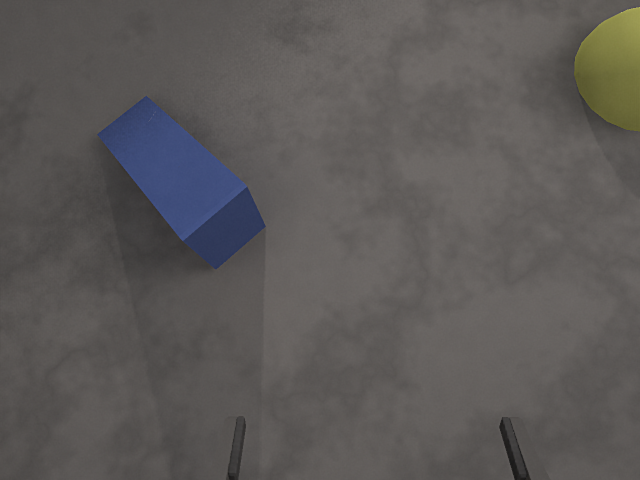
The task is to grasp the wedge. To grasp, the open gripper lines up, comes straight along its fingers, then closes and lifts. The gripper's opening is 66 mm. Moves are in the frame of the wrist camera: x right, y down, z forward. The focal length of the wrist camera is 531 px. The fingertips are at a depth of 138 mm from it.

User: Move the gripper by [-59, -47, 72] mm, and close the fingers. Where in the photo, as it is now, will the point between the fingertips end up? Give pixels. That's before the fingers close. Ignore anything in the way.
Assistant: [204, 239]

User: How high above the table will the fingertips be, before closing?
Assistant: 9 mm

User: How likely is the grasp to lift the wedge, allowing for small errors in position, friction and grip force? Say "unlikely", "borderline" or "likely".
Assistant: unlikely
